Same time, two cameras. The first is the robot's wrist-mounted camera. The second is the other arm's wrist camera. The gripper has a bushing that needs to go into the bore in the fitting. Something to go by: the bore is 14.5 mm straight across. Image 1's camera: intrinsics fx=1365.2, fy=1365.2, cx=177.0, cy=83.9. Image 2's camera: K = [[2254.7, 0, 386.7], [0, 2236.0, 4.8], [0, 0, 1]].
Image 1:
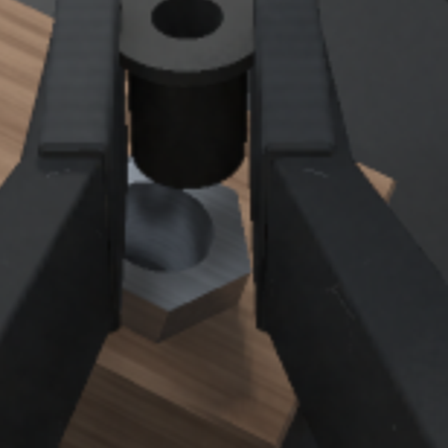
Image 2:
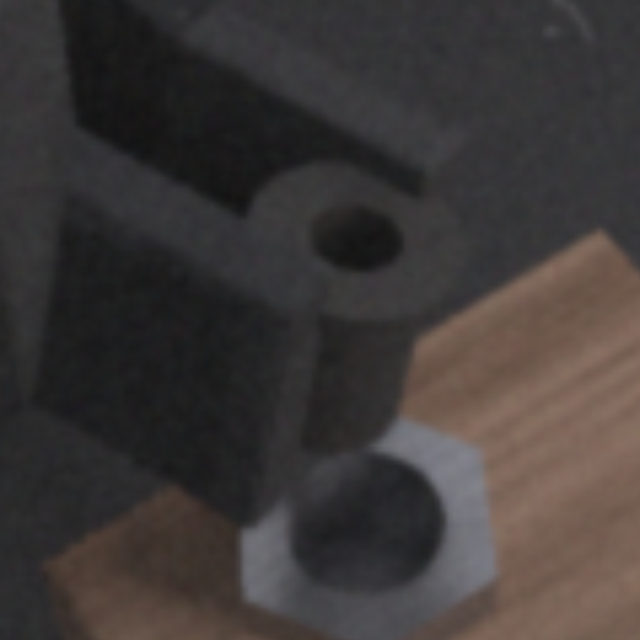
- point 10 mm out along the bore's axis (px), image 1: (175, 172)
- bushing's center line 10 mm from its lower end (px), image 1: (187, 81)
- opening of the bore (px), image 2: (365, 521)
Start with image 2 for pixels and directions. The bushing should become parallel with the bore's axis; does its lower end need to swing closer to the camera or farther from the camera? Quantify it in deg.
9 degrees farther
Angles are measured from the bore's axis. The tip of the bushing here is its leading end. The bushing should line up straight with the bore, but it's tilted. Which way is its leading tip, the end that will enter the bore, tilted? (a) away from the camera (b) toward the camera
b
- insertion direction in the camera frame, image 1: [-0.22, 0.70, 0.68]
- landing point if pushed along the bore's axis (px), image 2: (332, 499)
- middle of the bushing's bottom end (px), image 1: (188, 148)
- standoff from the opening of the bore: 18 mm
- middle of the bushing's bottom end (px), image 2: (324, 393)
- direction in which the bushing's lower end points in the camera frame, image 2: [-0.15, 0.77, 0.62]
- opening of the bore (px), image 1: (158, 225)
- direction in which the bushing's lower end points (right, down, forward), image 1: [0.01, 0.76, 0.65]
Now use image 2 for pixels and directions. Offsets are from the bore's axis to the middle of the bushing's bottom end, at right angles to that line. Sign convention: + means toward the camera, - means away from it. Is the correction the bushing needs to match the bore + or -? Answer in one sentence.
The correction is +.
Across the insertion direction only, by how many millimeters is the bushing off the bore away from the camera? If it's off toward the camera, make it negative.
+2 mm
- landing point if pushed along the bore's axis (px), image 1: (154, 248)
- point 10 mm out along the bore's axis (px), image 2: (361, 465)
